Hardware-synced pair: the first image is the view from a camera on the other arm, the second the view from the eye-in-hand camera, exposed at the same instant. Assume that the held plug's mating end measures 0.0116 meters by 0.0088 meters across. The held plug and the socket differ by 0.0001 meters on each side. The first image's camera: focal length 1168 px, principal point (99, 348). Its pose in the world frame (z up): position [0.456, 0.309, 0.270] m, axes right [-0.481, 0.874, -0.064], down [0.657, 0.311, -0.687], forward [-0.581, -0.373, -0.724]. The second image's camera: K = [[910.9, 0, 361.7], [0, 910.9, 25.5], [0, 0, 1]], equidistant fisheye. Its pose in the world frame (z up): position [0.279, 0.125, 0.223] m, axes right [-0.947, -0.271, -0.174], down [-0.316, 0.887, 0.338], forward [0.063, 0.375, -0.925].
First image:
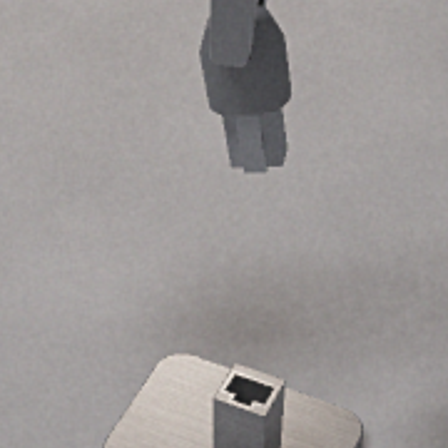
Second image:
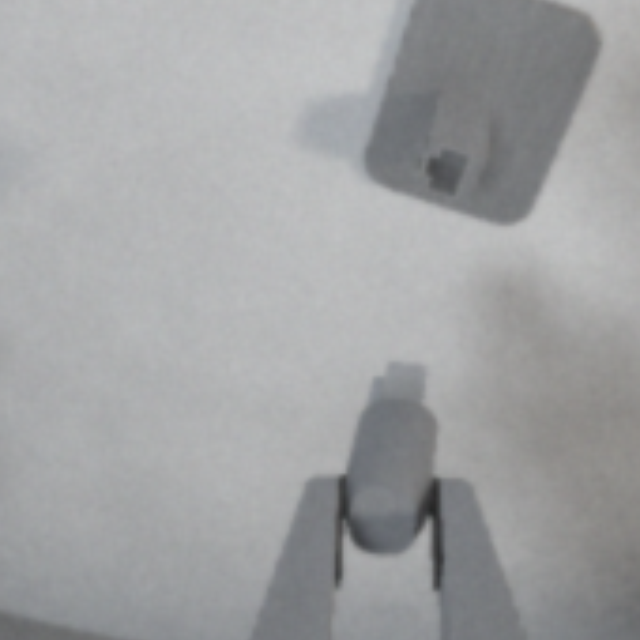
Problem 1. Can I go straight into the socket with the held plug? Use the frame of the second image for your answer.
No. Swing the held plug's rear end 10 degrees farther from the camera, pivoting on its tip. Twist it 14 degrees clockwise, as seen from its rear end. Then push it straight in.
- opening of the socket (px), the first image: (249, 389)
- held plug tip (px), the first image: (259, 159)
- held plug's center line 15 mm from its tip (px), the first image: (250, 100)
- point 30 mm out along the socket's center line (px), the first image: (253, 309)
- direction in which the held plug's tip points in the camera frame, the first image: [0.22, 0.73, 0.65]
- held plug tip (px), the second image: (405, 390)
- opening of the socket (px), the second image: (448, 172)
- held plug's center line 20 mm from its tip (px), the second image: (393, 461)
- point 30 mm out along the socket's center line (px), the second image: (435, 240)
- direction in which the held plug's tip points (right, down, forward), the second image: [0.13, -0.18, 0.98]
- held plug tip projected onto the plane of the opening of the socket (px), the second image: (448, 172)
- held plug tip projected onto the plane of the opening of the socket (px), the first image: (249, 389)
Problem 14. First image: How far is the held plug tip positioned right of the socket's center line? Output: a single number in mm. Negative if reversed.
0.0
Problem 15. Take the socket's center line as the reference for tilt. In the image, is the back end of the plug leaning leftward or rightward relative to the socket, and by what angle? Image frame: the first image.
Leftward, 9°
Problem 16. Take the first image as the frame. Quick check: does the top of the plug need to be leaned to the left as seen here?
No.
